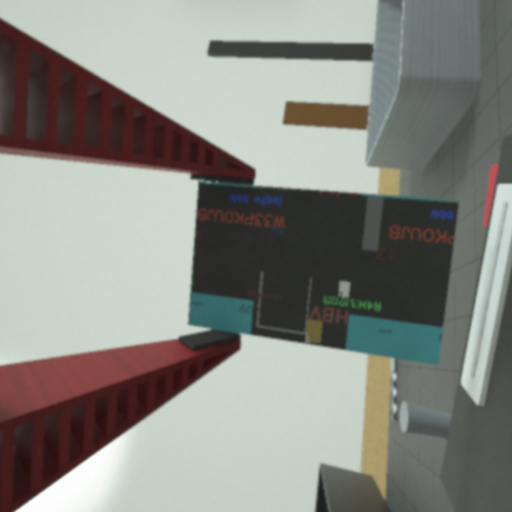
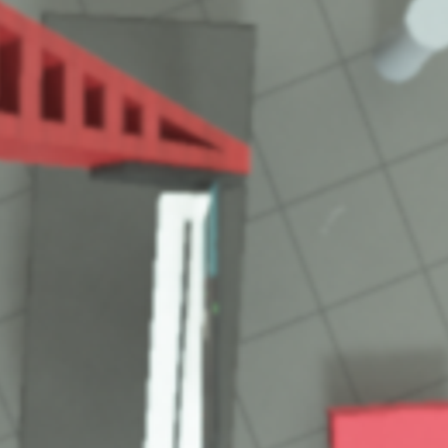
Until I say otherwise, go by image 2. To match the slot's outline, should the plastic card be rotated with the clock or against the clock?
with

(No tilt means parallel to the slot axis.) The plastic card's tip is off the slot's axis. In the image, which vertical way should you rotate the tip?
Up

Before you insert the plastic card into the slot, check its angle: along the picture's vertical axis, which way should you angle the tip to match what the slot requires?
Up

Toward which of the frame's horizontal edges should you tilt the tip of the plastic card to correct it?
Toward the top edge

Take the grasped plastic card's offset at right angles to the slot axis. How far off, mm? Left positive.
-5 mm

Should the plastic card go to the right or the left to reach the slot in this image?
The left

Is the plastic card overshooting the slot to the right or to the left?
right
